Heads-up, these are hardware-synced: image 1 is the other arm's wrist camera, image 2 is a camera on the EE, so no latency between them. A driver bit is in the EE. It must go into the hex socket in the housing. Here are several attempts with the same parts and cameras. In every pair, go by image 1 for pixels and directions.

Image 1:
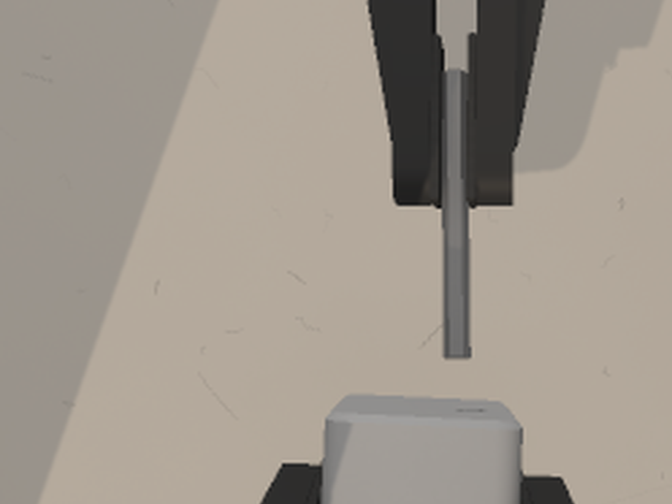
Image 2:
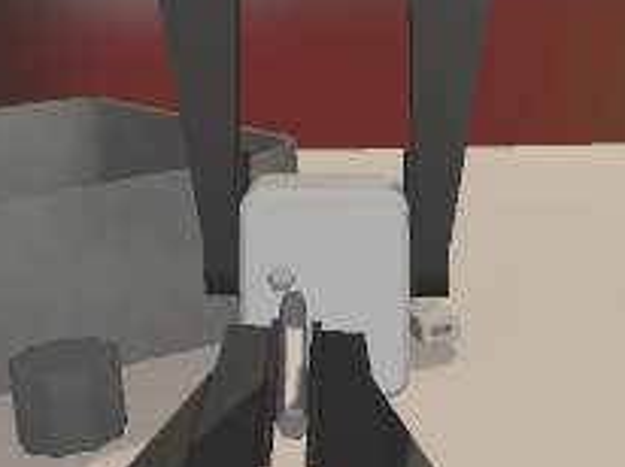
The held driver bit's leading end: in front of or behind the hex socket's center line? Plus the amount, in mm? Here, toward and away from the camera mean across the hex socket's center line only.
Behind, 1.6 mm
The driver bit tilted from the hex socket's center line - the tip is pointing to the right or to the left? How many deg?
Right, 3°
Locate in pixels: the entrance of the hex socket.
(471, 410)

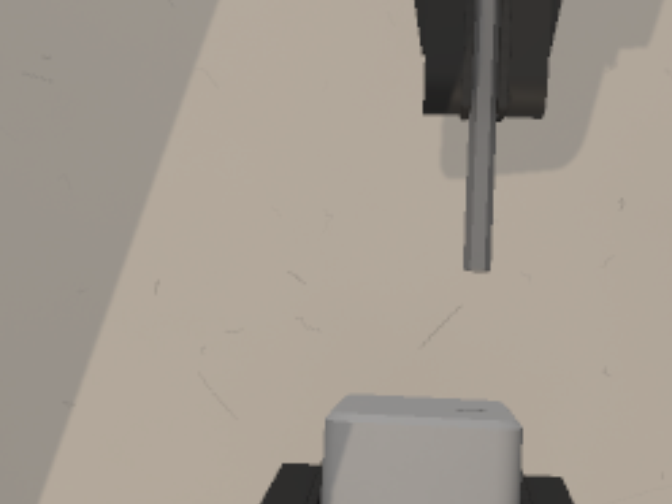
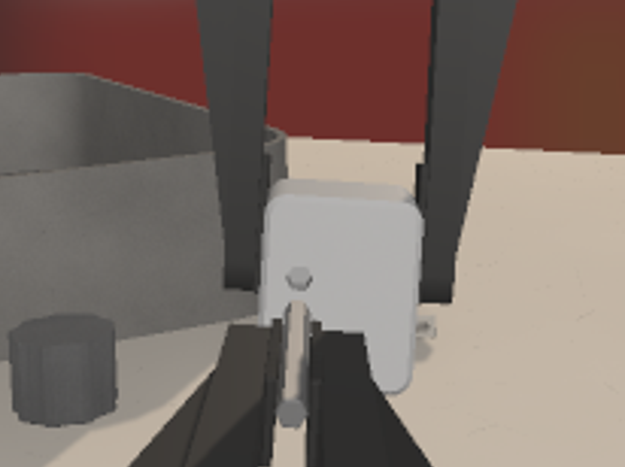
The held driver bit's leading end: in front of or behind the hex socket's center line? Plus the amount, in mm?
0.0 mm
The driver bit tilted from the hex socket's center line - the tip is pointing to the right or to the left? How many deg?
0°
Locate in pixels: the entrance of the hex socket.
(471, 410)
